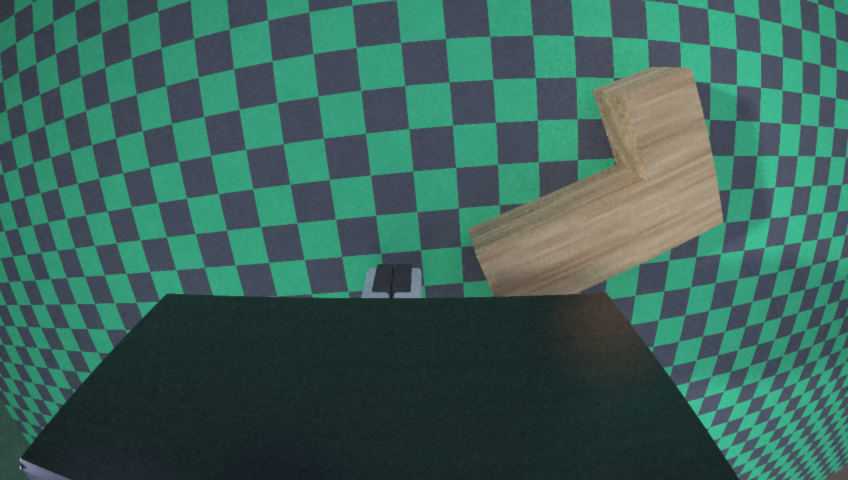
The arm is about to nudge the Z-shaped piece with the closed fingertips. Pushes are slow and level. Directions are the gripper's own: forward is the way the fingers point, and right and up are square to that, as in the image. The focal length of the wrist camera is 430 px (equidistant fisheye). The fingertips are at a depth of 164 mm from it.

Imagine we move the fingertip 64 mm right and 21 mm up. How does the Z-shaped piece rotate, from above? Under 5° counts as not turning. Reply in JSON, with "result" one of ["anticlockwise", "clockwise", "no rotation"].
{"result": "no rotation"}
